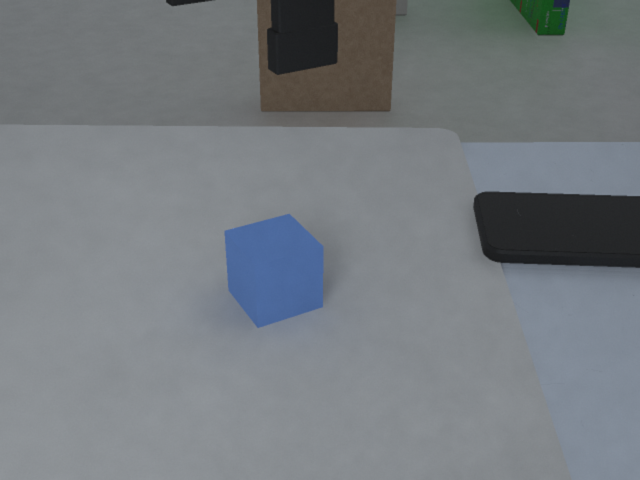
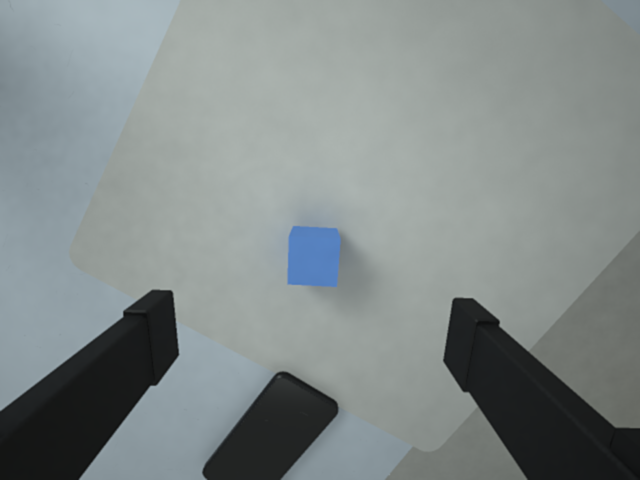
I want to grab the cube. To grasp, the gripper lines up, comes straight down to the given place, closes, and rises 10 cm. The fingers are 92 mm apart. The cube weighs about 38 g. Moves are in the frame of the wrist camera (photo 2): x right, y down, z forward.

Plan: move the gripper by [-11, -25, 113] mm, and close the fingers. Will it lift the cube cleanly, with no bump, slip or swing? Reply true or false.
true

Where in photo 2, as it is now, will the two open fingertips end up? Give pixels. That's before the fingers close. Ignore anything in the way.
[238, 245] and [363, 248]

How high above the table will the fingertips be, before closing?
19 mm
